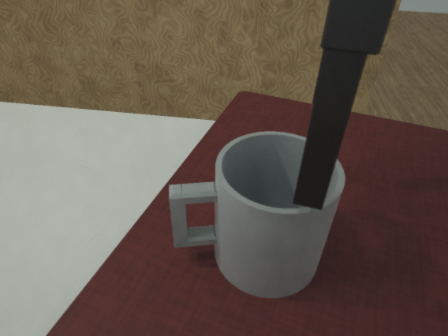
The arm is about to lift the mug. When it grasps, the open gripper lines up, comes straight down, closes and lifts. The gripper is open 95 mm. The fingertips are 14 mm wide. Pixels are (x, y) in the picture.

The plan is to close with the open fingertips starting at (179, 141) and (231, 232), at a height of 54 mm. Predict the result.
A finger hits the mug on the way in.
